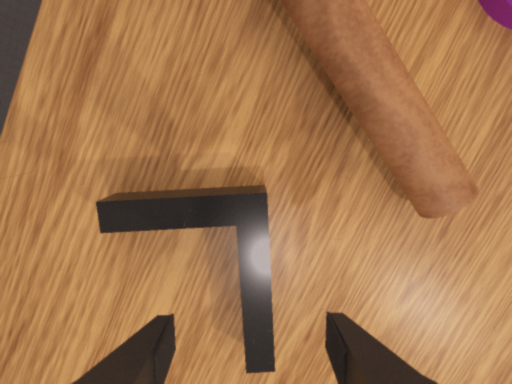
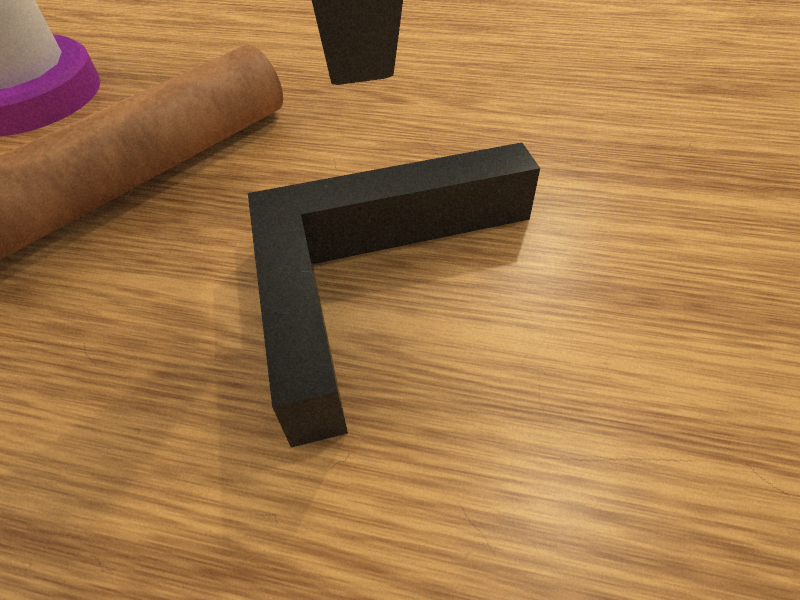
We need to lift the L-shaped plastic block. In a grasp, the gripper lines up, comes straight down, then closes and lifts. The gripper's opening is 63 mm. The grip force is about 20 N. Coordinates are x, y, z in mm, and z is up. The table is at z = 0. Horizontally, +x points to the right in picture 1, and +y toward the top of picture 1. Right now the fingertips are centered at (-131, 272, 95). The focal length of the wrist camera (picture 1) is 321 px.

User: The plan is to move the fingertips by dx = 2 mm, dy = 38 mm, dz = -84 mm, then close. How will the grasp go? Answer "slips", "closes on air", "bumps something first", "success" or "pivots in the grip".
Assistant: bumps something first

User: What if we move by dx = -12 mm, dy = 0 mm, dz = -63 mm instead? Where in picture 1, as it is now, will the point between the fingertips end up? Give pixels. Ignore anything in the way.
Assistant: (230, 268)

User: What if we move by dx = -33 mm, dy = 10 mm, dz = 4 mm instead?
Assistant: (167, 314)
